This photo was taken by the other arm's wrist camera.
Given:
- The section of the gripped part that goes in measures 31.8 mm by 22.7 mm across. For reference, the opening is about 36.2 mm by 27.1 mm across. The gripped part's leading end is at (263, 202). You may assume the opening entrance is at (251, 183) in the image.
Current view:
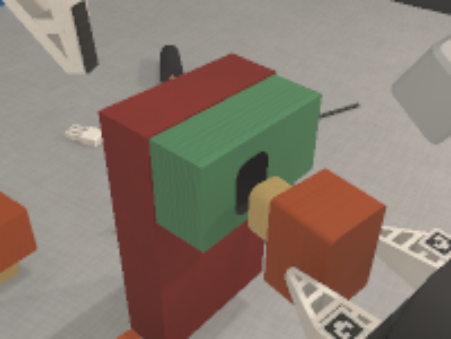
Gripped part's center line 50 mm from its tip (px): (331, 251)
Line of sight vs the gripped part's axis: 58°
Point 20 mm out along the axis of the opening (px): (281, 199)
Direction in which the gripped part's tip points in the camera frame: [-0.72, -0.47, 0.51]
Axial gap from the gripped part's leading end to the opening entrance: 8 mm
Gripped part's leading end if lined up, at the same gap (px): (263, 189)
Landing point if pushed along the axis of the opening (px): (252, 196)
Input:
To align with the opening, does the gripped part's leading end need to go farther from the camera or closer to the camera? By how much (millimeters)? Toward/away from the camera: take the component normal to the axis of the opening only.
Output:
Hard to tell from this view: probably between 12 mm closer and 1 mm closer. A closer look or another angle would help.
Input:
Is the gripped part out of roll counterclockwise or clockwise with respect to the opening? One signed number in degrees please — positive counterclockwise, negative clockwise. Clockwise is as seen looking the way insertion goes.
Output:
0
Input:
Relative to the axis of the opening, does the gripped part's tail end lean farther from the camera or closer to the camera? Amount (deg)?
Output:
Closer, 6°
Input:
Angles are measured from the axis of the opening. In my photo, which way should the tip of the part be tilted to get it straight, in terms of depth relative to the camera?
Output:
Toward the camera
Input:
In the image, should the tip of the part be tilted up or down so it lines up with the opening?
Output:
down
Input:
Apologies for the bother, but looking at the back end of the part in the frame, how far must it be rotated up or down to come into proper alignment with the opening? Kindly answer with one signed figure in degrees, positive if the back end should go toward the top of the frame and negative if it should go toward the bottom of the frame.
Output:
+6°
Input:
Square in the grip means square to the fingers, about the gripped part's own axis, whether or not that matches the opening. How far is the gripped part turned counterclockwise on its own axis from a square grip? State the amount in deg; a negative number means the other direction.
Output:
0
